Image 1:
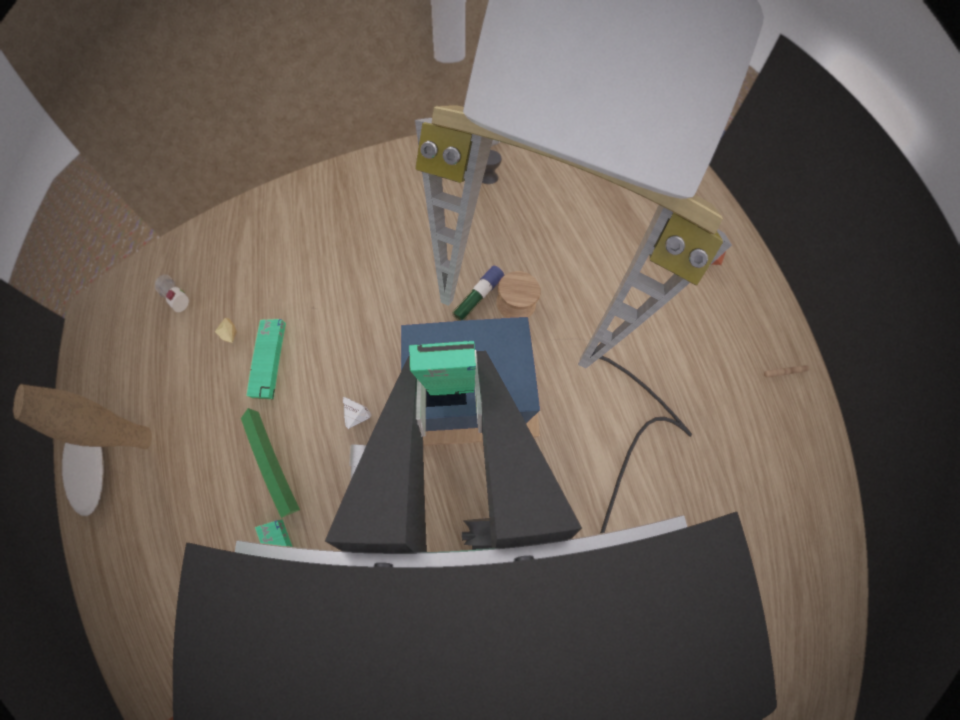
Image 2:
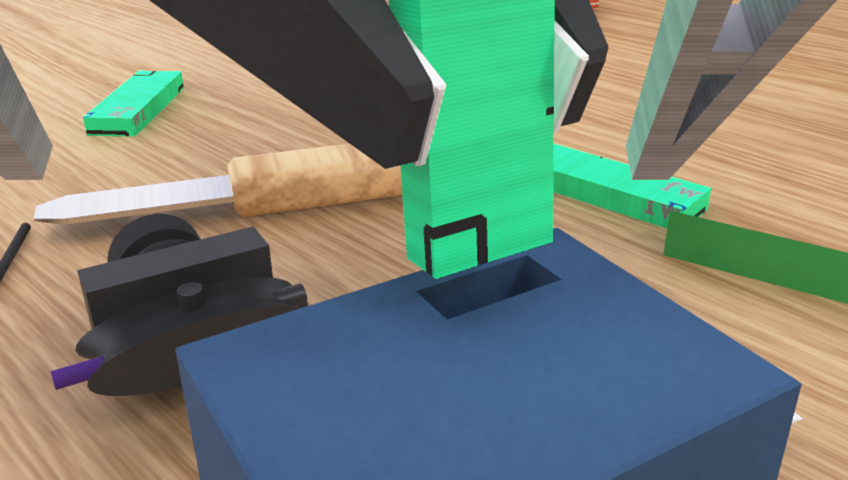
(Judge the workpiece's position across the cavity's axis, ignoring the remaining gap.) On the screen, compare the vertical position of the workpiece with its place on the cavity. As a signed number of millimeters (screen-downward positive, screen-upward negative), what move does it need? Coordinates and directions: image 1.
+3.4 mm

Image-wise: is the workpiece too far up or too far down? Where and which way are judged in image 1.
Too far up

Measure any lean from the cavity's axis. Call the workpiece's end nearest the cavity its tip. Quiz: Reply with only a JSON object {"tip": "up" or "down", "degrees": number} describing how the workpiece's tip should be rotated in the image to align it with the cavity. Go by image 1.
{"tip": "down", "degrees": 5.5}

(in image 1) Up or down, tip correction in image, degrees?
Down 5.5°

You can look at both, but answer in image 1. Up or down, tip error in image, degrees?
Up 5.5°

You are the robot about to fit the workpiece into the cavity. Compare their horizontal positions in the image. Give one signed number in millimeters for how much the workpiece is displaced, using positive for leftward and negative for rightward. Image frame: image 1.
-3.6 mm
